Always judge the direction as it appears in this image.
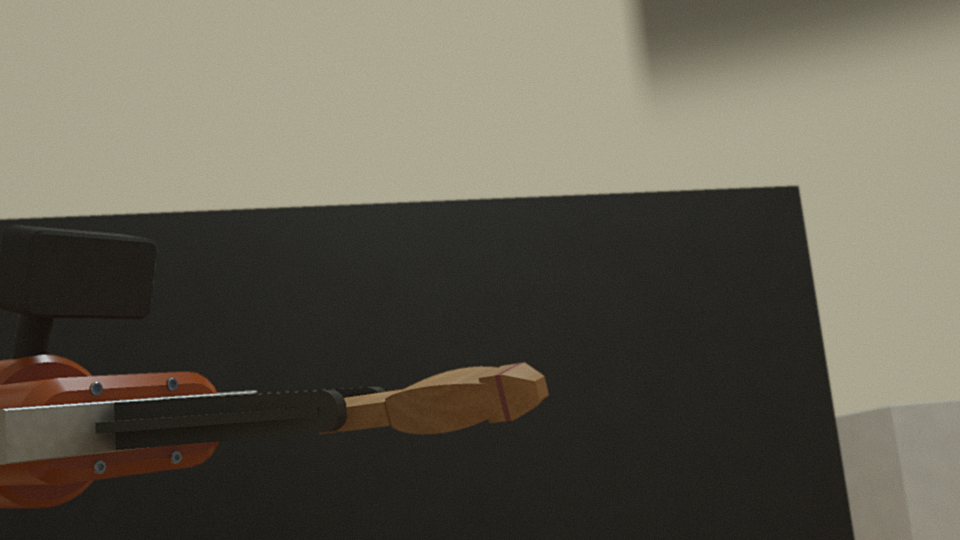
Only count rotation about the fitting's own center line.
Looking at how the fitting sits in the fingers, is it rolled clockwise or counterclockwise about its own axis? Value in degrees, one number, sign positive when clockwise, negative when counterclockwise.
-13

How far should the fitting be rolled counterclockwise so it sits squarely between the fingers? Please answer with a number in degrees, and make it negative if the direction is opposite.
-13
